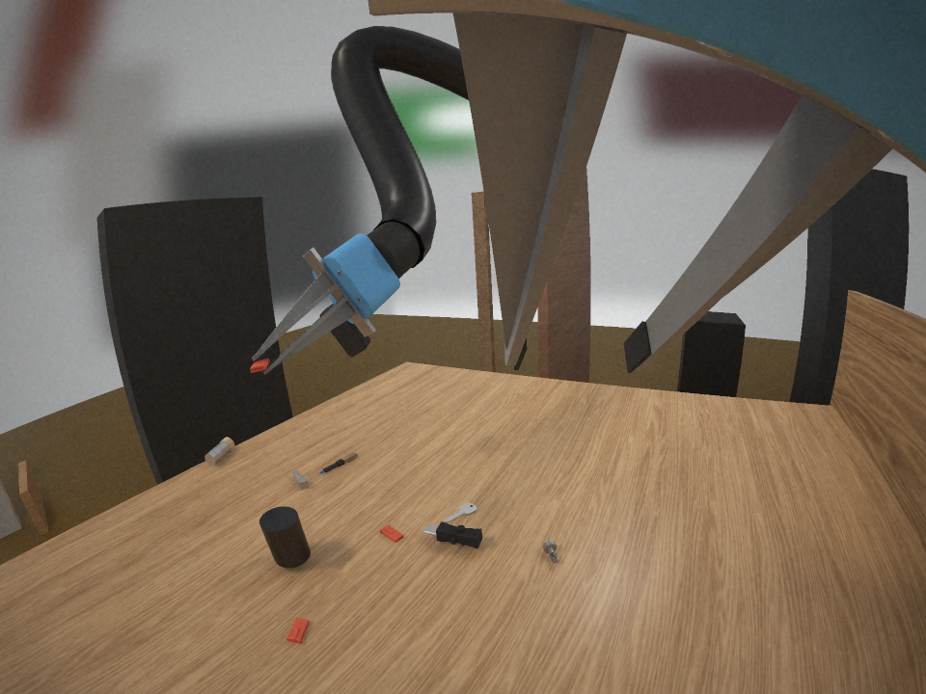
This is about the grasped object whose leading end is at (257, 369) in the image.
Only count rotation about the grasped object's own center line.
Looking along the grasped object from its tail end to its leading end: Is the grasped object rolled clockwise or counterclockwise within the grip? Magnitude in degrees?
26.9 degrees counterclockwise
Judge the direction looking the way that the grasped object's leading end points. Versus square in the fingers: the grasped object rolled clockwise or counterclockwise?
counterclockwise
